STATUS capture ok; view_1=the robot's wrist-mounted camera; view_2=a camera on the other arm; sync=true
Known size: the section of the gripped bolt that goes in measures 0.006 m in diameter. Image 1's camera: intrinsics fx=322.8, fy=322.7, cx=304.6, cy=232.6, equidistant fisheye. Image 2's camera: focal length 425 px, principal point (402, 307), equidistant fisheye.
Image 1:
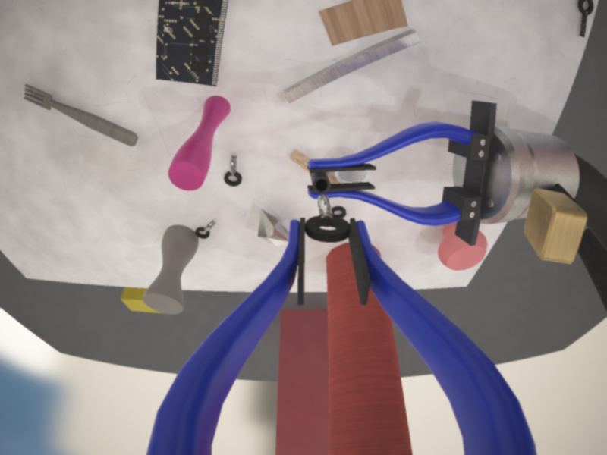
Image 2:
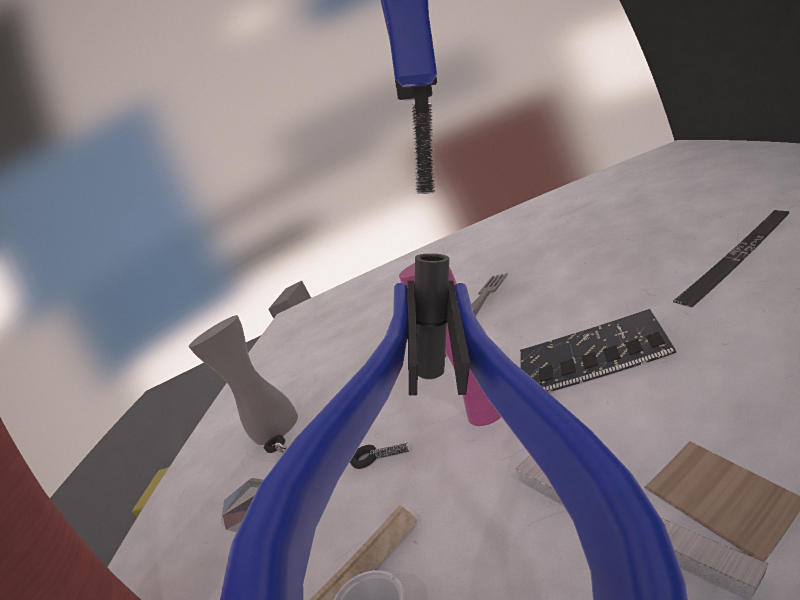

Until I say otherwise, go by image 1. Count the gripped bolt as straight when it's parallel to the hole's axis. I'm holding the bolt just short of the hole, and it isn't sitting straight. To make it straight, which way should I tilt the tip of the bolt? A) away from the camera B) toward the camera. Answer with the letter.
A

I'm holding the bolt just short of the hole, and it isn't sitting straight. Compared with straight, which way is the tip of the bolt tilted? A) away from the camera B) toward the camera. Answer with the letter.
B

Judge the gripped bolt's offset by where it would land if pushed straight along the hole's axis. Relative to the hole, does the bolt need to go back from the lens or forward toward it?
Forward toward the lens, 1.9 mm.

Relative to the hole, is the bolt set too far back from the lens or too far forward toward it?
Too far back from the lens, 1.9 mm.

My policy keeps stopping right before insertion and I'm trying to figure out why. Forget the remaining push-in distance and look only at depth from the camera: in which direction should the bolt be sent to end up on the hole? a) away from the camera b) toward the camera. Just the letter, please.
b

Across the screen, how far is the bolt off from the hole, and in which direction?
1.3 mm to the left

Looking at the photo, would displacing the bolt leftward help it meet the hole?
No

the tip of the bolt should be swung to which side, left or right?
left

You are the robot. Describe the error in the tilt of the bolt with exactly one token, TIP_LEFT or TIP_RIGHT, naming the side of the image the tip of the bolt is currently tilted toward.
TIP_RIGHT

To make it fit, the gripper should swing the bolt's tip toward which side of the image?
Left
